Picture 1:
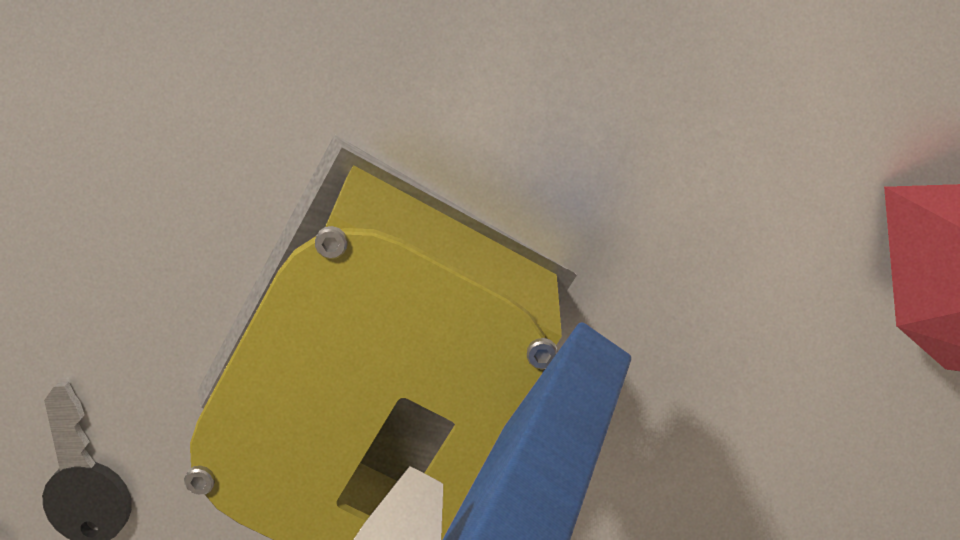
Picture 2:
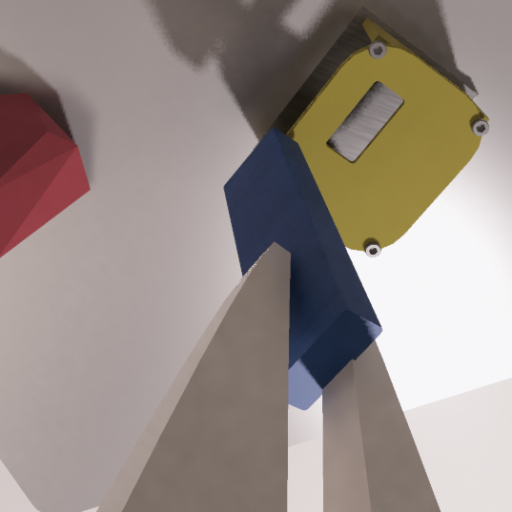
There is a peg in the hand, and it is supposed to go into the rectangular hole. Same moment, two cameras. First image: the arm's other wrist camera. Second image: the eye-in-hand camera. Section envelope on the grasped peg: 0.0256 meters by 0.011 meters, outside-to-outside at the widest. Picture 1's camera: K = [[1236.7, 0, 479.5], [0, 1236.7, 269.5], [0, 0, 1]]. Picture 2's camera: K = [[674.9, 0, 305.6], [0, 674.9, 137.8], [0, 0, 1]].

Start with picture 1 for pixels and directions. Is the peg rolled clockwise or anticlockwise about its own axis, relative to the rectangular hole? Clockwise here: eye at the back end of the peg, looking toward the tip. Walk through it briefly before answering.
Across its tip, its midline runs from (540, 376) to (592, 412)
Matched to the rectangular hole, that would run from (539, 377) to (592, 411)
So it's rolled about 2° clockwise
Final answer: clockwise
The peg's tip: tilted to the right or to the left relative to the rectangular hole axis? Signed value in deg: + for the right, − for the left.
12
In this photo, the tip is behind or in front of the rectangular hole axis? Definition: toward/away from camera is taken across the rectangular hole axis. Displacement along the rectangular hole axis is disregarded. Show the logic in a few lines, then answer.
Picture 1: tip at (566, 394), rectangular hole at (395, 465)
Picture 2: tip at (260, 166), rectangular hole at (364, 123)
Let g be the gap along the axis, d the offset away from picture 1's camera, and s the offset to the right in picture 1
s ≈ 29.7 mm
In picture 1 it looks -16.9 mm out along the axis: 0.51 g + 0.85 d - 0.11 s = -16.9
In picture 2 it looks 2.3 mm out along the axis: 0.34 g - 0.82 d - 0.47 s = 2.3
Solving: g = 3.7 mm, d = -18.3 mm
Final answer: in front
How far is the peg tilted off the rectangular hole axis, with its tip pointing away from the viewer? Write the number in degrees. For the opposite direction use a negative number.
5
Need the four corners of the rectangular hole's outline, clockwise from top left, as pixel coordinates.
(400, 395), (458, 424), (389, 532), (333, 505)
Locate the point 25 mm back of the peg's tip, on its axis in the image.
(539, 453)
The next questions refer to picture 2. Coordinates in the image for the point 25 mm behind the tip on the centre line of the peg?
(275, 209)
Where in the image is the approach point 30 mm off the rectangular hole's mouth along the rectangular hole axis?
(377, 159)
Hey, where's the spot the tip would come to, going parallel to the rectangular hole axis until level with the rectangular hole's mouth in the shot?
(261, 161)
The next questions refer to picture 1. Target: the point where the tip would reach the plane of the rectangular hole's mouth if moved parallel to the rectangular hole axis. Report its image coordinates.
(565, 385)
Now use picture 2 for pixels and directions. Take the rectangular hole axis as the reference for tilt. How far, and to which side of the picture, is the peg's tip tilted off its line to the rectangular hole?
10° to the left
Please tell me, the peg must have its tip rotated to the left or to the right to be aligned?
To the right.
